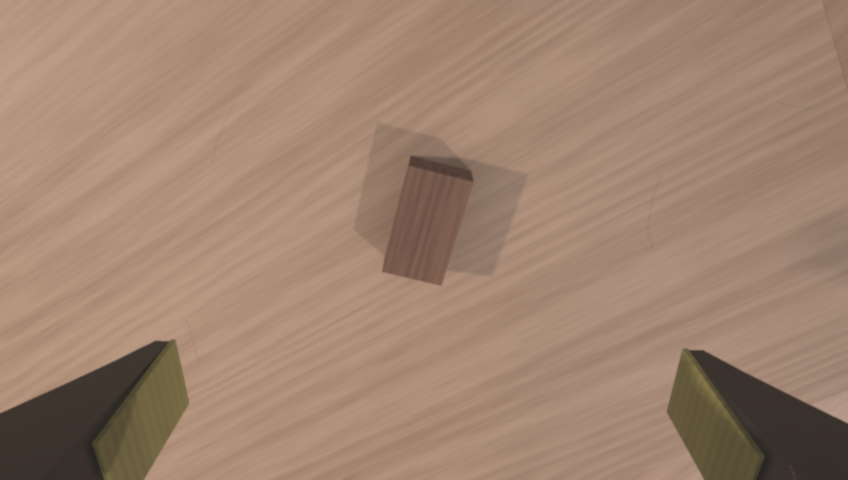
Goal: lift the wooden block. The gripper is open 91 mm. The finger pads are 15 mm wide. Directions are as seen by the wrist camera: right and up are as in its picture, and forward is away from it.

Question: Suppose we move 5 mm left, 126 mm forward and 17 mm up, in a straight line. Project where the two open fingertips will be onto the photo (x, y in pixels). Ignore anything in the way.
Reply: (304, 259) and (521, 262)

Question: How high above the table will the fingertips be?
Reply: -28 mm

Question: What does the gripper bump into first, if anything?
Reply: The table

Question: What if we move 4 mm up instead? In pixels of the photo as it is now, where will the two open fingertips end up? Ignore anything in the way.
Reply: (183, 349) and (673, 357)

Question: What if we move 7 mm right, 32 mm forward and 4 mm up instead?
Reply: (270, 323) and (642, 329)

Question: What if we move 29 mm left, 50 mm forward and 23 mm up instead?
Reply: (160, 246) and (486, 251)

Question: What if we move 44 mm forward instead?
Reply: (256, 331) and (597, 337)

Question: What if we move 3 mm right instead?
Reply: (197, 371) and (688, 380)

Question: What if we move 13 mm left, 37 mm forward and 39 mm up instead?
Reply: (197, 182) and (556, 187)
